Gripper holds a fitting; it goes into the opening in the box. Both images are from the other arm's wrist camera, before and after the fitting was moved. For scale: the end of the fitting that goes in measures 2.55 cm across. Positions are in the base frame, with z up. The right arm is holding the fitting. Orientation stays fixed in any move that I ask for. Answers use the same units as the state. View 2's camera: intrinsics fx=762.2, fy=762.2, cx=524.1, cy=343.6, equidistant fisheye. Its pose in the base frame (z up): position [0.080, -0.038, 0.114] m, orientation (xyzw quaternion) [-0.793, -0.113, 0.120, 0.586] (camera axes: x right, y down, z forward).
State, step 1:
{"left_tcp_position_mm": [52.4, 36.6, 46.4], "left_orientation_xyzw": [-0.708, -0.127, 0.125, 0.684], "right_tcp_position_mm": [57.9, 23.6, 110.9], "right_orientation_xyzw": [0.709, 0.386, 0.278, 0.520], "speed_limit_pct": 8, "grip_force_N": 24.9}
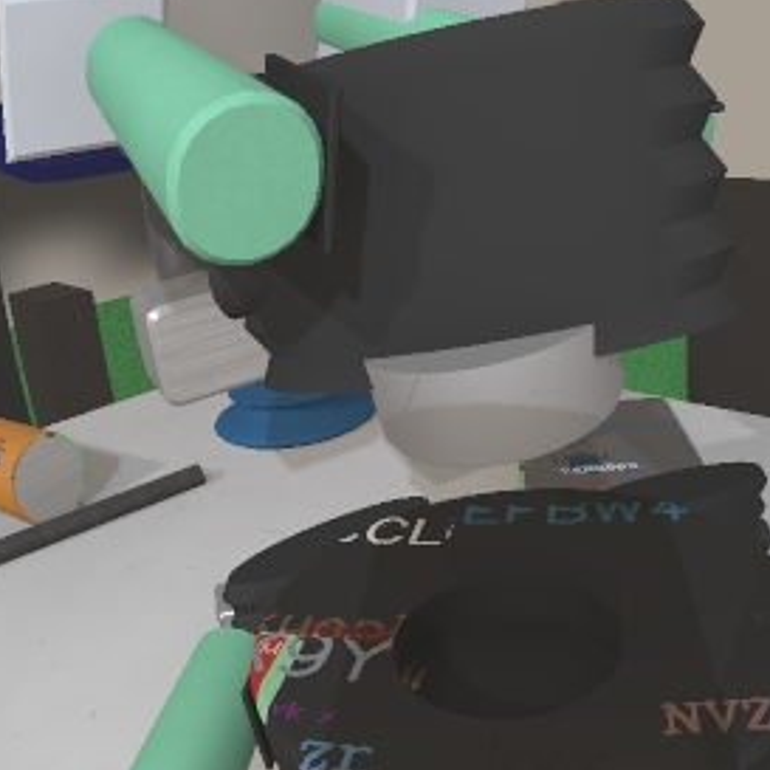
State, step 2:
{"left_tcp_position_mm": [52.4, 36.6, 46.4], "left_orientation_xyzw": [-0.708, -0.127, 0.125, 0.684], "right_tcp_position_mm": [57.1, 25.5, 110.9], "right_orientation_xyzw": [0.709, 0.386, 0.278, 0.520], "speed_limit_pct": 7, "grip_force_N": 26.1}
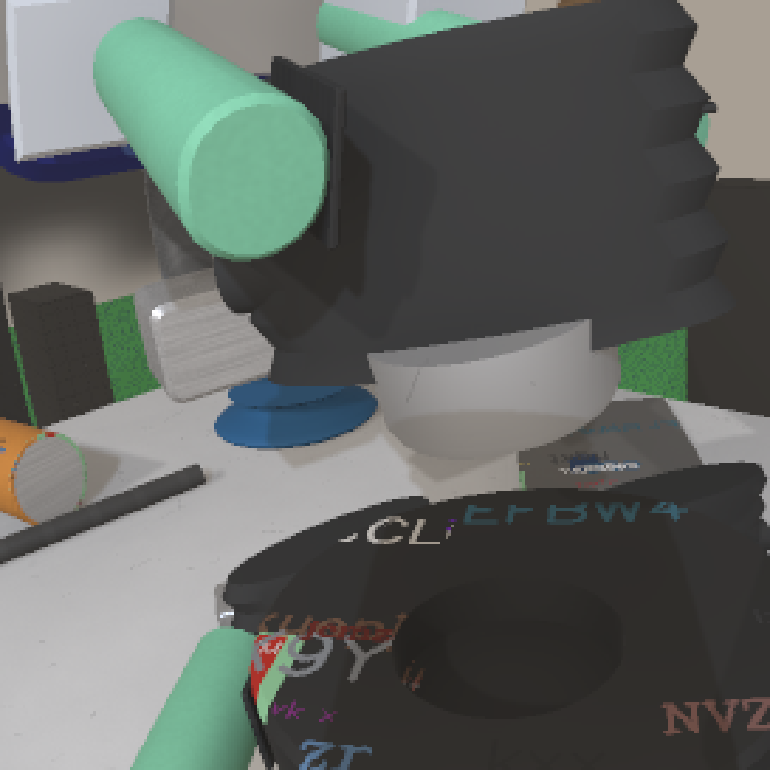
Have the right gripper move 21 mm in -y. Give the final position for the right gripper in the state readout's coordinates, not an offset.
[57.1, 4.5, 110.9]
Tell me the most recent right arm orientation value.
[0.709, 0.386, 0.278, 0.520]
